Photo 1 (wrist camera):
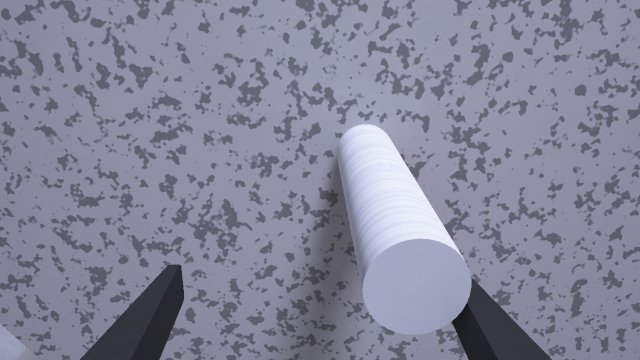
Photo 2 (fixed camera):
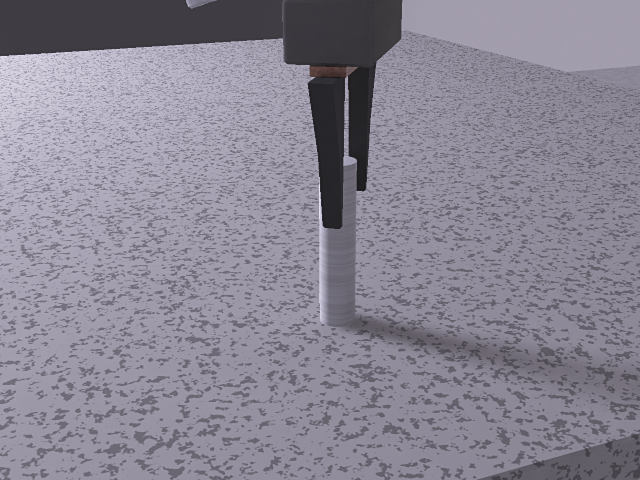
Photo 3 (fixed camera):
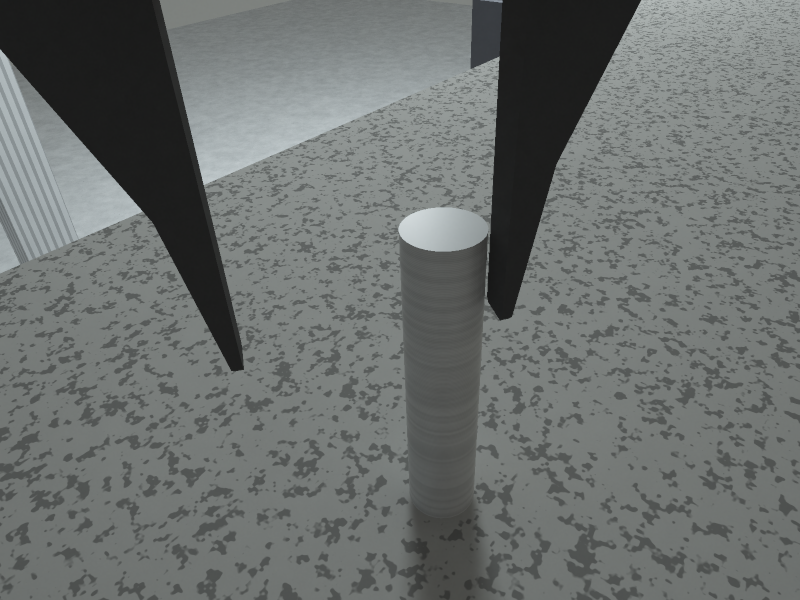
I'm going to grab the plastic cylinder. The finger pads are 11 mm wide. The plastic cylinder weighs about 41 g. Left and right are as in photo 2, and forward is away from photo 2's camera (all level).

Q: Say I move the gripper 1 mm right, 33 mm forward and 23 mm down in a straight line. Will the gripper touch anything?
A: No
